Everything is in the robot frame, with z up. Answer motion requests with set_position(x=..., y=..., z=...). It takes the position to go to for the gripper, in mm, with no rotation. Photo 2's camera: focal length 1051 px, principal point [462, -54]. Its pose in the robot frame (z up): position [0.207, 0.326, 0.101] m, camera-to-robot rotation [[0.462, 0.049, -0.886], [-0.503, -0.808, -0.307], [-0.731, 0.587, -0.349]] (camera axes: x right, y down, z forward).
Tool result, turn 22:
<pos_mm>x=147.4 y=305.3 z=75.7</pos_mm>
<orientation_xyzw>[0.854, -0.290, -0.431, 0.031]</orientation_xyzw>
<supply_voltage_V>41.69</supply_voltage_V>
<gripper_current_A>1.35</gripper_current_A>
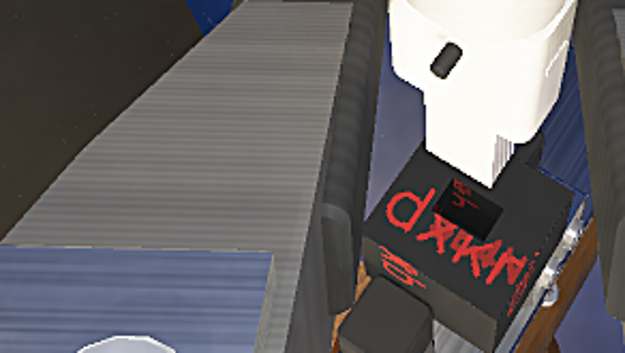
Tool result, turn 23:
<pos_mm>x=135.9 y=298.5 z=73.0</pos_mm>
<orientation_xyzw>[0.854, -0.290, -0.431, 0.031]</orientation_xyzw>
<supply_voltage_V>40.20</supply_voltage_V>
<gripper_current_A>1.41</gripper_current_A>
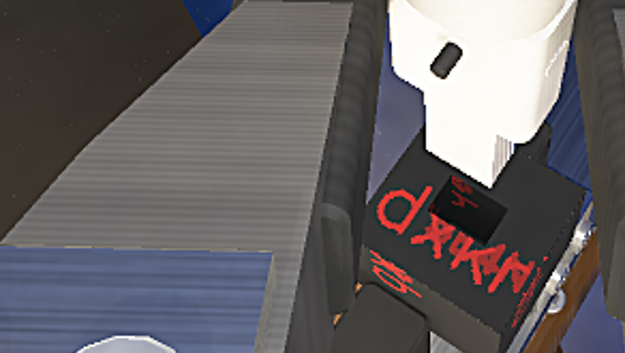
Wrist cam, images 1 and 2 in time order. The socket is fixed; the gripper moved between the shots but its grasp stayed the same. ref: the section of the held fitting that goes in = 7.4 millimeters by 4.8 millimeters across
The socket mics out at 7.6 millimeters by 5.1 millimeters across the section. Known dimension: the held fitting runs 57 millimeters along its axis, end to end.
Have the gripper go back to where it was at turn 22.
set_position(x=147.4, y=305.3, z=75.7)

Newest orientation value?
[0.854, -0.290, -0.431, 0.031]

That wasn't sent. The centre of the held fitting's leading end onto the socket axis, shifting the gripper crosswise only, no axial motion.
set_position(x=135.9, y=298.5, z=73.0)
